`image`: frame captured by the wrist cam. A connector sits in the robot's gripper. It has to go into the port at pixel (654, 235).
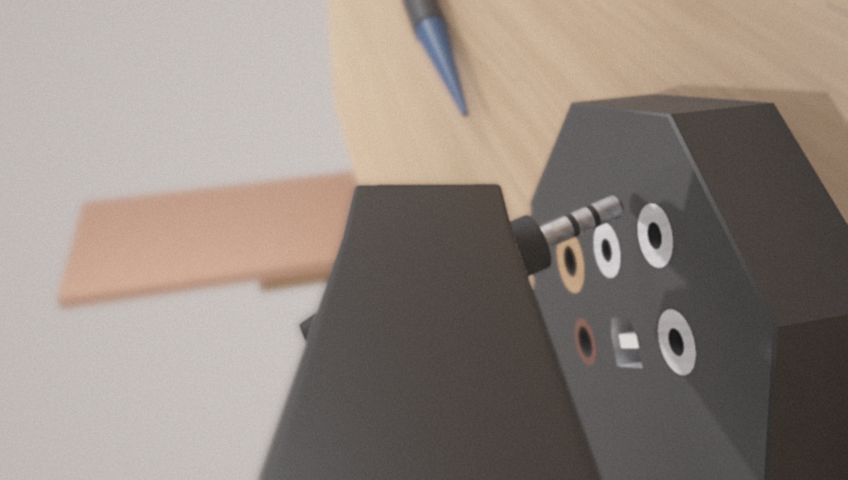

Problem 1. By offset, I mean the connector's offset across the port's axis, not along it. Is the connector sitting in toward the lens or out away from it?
out
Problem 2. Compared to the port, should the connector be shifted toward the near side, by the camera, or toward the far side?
Toward the near side, 5.7 mm.
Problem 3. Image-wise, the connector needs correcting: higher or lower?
Lower
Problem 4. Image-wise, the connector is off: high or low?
High
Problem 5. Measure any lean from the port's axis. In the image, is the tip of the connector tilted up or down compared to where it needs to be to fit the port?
up
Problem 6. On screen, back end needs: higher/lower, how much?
Higher, 15°
